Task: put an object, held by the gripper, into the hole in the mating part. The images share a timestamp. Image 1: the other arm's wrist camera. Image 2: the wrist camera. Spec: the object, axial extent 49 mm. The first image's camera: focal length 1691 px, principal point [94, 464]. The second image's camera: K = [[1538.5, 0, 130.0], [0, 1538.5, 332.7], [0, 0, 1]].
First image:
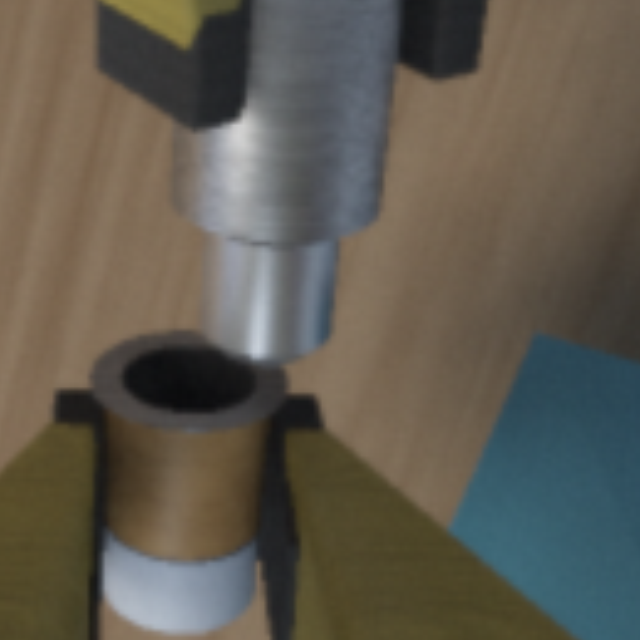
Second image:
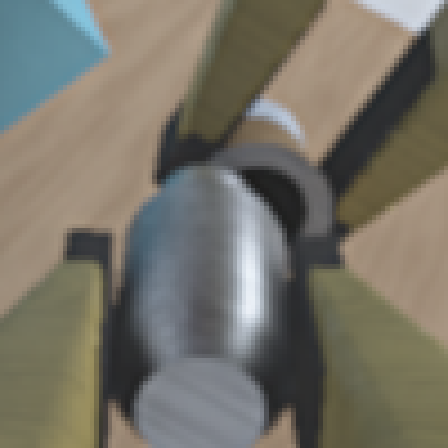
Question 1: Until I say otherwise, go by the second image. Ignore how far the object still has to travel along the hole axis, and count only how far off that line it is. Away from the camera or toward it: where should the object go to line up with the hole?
Away from it
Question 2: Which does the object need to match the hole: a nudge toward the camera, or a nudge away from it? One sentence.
It needs a nudge away from the camera.
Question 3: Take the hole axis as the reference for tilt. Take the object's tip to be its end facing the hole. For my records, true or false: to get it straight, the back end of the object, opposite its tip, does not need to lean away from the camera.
True
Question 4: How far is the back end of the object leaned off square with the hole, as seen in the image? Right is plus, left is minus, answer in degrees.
-1.8°
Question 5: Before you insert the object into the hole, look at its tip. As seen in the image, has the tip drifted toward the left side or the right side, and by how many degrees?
The right side, 1.8 degrees
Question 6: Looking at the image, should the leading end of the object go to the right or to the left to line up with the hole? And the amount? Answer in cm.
0.7 cm right
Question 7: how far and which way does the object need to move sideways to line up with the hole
7 mm right
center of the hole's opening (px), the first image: [189, 379]
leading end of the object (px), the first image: [263, 344]
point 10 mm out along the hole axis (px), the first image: [193, 281]
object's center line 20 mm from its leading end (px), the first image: [280, 135]
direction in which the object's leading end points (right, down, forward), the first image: [-0.02, 0.86, 0.51]
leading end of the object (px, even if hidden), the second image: [203, 206]
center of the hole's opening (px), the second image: [257, 212]
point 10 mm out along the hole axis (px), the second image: [262, 243]
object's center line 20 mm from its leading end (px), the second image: [202, 277]
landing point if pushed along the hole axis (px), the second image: [202, 198]
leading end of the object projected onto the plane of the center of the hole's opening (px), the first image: [261, 369]
